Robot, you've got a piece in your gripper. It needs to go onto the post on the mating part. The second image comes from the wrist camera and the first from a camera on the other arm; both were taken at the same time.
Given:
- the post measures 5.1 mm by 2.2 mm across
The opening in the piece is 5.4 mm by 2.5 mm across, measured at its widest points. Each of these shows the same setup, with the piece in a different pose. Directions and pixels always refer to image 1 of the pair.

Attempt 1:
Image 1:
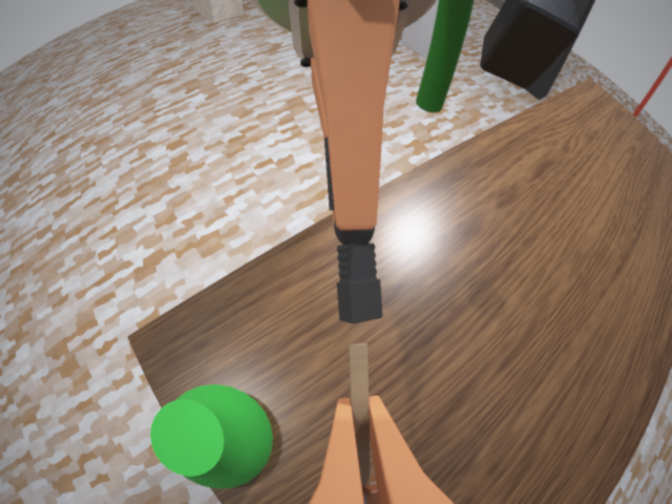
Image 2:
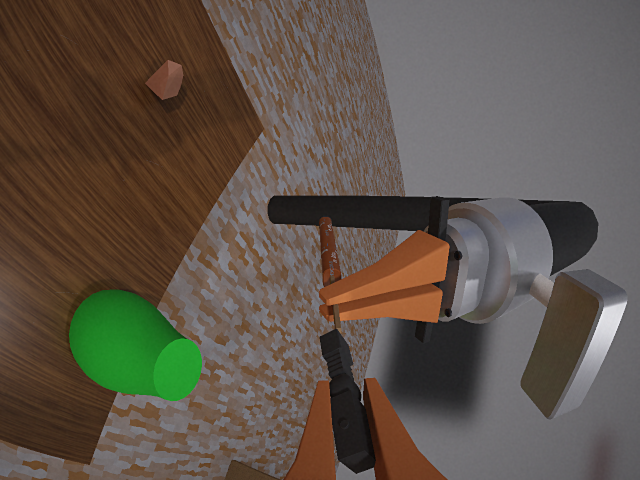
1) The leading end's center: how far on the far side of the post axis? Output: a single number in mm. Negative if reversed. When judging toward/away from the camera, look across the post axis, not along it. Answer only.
2
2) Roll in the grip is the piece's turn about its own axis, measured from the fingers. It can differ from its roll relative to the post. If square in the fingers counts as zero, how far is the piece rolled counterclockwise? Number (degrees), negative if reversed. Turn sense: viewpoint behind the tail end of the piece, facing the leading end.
28
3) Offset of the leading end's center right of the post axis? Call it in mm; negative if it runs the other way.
1
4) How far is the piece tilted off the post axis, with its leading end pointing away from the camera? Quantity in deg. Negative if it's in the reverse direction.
4
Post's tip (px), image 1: [357, 344]
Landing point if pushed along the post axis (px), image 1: [361, 342]

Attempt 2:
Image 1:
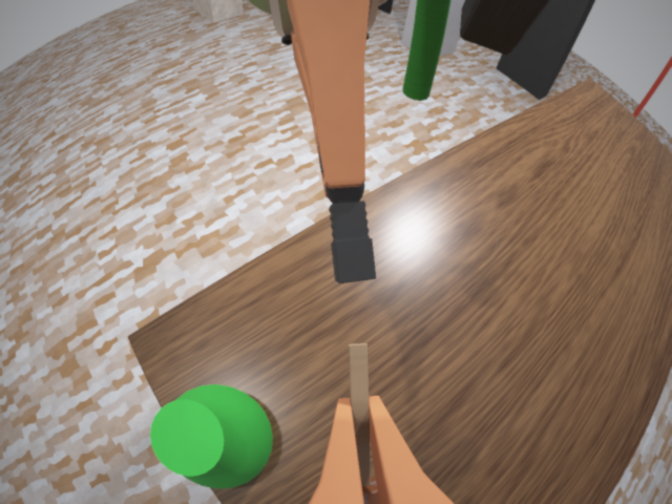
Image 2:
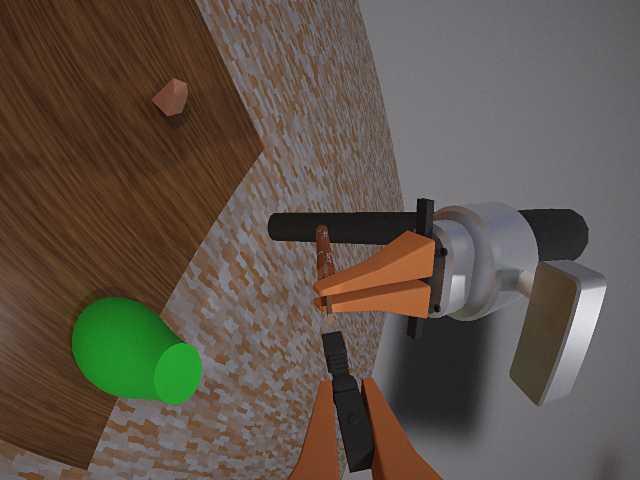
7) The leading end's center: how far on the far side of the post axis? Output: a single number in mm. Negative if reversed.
0
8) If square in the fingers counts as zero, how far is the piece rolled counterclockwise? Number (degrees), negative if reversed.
6
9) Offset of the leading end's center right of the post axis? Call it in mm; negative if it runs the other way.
0
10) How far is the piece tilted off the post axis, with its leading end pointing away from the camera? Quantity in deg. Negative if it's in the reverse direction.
6
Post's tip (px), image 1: [357, 344]
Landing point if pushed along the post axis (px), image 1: [357, 344]

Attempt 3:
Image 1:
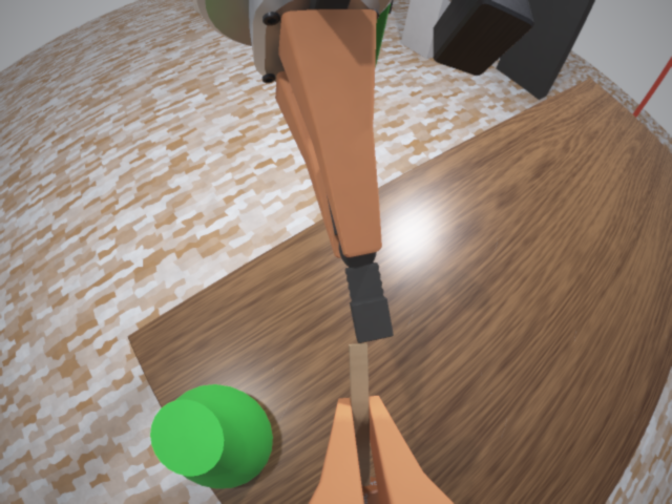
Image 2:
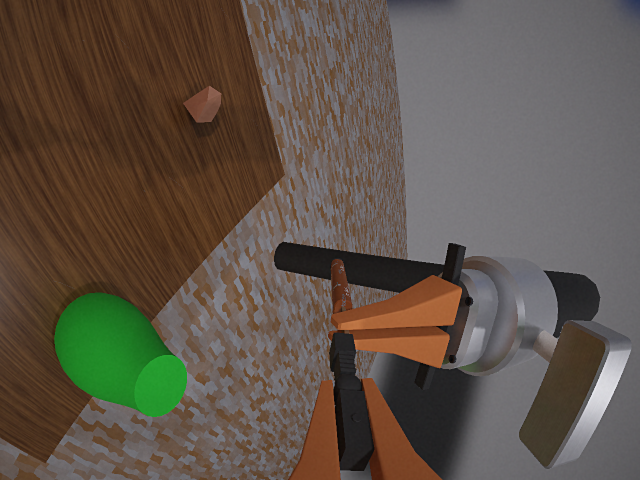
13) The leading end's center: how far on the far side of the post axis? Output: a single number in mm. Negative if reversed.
4
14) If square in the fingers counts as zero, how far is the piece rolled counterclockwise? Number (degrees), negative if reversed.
-10
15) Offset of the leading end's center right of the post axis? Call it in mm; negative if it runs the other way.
5
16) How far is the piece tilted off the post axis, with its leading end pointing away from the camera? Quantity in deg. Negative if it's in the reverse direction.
5
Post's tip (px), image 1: [357, 344]
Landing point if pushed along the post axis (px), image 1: [374, 340]
